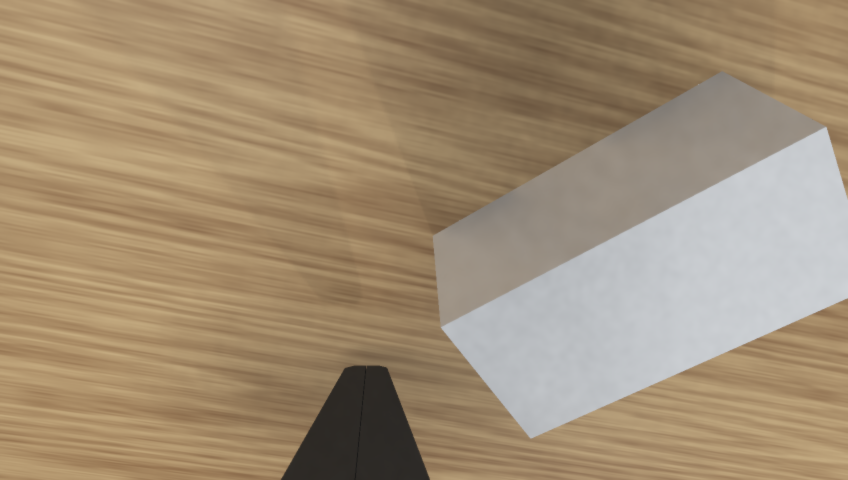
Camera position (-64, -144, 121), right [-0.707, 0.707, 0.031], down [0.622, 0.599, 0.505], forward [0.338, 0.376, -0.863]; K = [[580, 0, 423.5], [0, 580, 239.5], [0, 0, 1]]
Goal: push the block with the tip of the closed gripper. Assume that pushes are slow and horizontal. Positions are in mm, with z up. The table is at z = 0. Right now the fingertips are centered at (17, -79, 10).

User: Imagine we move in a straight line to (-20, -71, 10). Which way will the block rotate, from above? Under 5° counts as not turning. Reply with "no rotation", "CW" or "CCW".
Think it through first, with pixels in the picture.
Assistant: The push goes from (366, 370) to (494, 303).
In the picture, it goes mostly right.
The center of mass is at (624, 258). Projected to the push's height, it's at (613, 240).
The push's line passes through the center of mass.
Pushing right, through the center of mass, slides it with almost no turn.
Answer: no rotation
